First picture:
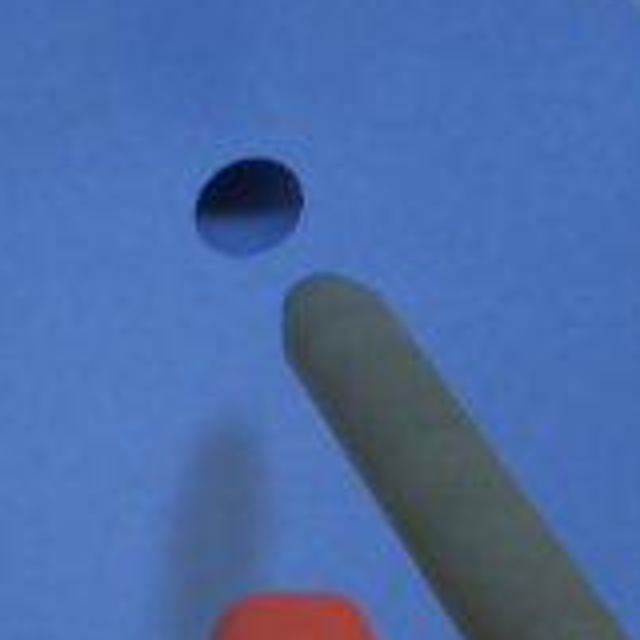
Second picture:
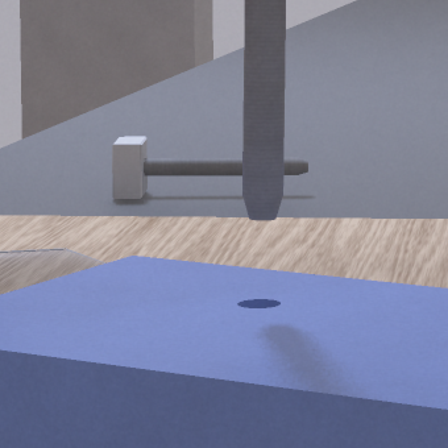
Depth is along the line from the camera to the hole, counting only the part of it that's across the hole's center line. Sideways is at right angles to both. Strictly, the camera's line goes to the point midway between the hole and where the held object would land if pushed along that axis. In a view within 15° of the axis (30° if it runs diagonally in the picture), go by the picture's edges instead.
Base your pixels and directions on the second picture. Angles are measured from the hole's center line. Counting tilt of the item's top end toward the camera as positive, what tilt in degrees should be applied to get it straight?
2.0°
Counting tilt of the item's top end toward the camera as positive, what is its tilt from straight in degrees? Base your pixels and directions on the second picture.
-2.0°
